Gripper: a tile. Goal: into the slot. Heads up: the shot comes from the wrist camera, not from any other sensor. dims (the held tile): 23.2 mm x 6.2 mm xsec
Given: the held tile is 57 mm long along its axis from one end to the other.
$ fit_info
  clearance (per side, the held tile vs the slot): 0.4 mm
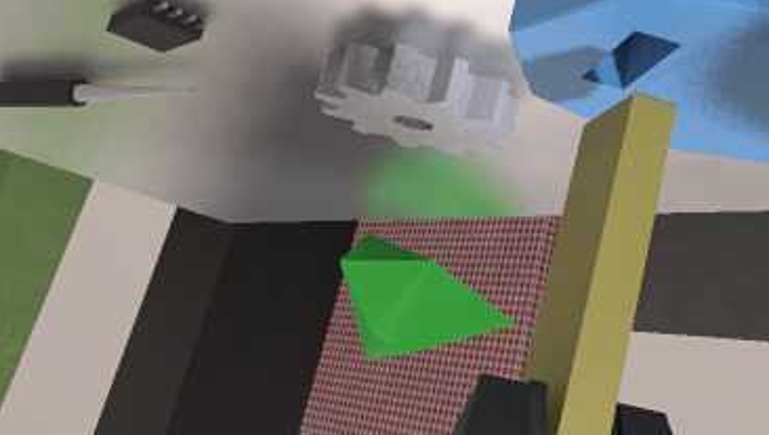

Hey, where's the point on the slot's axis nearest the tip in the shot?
[619, 114]

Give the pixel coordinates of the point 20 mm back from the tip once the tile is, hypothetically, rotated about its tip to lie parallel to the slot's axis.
[603, 257]

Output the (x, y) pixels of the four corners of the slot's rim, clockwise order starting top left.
[580, 78], [634, 30], [682, 44], [622, 90]

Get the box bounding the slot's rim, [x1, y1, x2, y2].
[580, 30, 682, 90]

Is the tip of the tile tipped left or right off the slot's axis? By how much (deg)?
3° right

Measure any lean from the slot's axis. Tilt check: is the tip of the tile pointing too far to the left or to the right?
right

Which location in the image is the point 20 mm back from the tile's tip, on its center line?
[595, 256]

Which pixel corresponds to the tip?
[627, 115]

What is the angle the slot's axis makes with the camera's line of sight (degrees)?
69

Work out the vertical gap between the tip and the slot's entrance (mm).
8

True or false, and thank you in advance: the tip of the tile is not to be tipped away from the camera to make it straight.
False

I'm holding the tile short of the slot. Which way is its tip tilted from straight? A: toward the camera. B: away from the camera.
A
